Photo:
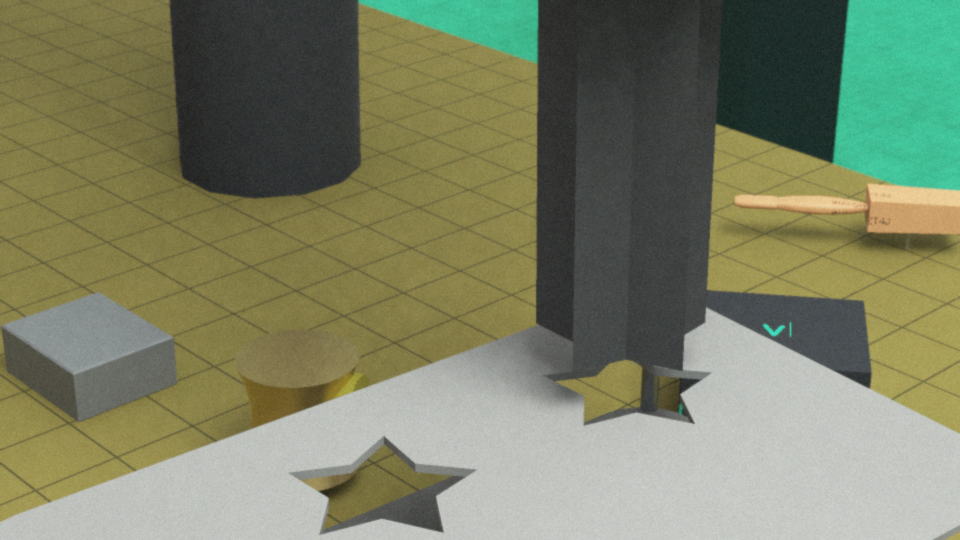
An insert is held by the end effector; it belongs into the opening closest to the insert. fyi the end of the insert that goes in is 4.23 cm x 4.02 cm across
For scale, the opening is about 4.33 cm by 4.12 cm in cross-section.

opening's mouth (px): (630, 387)
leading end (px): (622, 336)
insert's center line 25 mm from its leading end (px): (625, 243)
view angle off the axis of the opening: 61 deg
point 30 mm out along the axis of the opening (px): (635, 278)
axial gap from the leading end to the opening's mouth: 12.9 mm
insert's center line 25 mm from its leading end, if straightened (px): (626, 243)
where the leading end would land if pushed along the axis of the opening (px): (620, 382)

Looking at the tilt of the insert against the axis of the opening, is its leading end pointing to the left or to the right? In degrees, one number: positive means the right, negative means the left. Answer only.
1

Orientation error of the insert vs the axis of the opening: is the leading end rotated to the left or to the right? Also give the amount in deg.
1 deg right

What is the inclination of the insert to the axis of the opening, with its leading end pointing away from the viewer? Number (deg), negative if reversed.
0

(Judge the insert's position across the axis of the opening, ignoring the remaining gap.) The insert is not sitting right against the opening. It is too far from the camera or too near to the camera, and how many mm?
Too far from the camera, by 2.5 mm.

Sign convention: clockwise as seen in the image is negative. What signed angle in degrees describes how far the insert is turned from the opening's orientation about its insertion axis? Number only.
-2

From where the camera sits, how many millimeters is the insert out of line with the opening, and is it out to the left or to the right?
2.5 mm, to the left
